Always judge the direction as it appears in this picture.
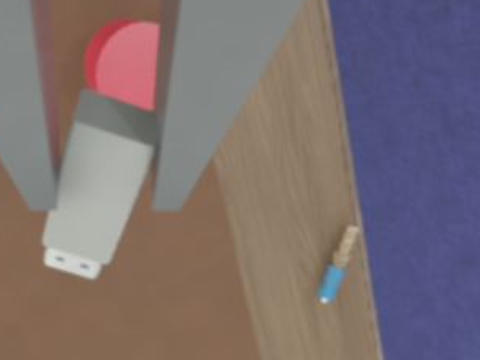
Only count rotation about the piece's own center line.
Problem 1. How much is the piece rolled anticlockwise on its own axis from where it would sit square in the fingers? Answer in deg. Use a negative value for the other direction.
-11
